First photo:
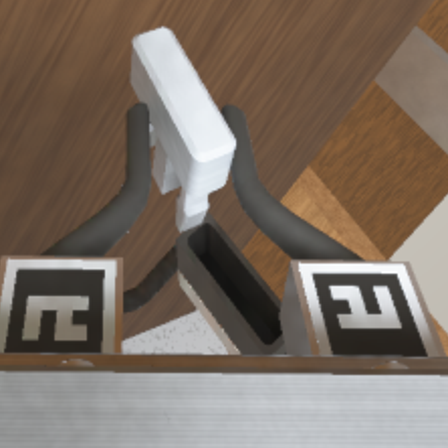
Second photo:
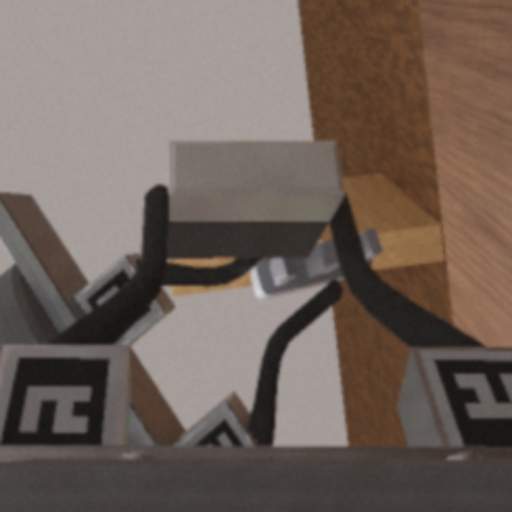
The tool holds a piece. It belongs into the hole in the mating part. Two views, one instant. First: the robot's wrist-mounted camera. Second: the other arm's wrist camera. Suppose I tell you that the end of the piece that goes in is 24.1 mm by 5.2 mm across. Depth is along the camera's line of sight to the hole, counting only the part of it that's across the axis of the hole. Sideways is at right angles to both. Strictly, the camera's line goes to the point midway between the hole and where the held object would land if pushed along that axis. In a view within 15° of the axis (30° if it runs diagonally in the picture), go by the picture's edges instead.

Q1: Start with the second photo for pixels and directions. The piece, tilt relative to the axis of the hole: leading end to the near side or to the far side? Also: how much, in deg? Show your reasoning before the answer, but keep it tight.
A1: Leading end at [332, 251]
30 mm back along its center line: [308, 269]
If it were straight, that would be at [308, 287]
The difference has a component of 15.1 px to the far side
At about 3.95 px/mm, that's 15.1 / 3.95 = 3.8 mm
Its back end leans asin(3.8 / 30) = 7° that way, so its leading end points to the near side
Answer: near side, 7°
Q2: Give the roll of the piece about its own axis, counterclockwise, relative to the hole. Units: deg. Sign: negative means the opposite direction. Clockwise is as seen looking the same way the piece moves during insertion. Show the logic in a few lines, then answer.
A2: Across its leading end, its midline runs from [328, 239] to [335, 264]
Matched to the hole, that would run from [330, 239] to [333, 264]
So it's rolled about 13° clockwise
Answer: -13
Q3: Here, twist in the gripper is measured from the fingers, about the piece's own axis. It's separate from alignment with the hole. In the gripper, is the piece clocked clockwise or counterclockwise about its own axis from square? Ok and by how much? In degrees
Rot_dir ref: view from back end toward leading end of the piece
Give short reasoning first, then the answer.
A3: Across its leading end, its midline runs from [328, 239] to [335, 264]
Square in the fingers, that would run from [323, 241] to [340, 262]
So it's rolled about 24° counterclockwise
Answer: counterclockwise, 24°
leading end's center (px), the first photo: [168, 180]
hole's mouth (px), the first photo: [235, 280]
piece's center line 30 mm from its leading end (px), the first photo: [179, 101]
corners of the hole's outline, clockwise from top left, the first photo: [184, 240], [207, 220], [292, 325], [267, 348]
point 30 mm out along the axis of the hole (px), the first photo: [242, 232]
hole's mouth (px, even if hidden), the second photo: [236, 235]
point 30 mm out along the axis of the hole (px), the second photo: [225, 274]
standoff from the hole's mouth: 10.7 mm
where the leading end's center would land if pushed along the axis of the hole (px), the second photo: [342, 236]
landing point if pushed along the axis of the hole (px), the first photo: [169, 199]
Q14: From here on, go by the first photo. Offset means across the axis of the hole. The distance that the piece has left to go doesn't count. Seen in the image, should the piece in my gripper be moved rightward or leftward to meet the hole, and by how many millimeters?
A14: Rightward, 14.1 mm
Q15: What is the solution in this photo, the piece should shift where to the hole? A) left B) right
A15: B
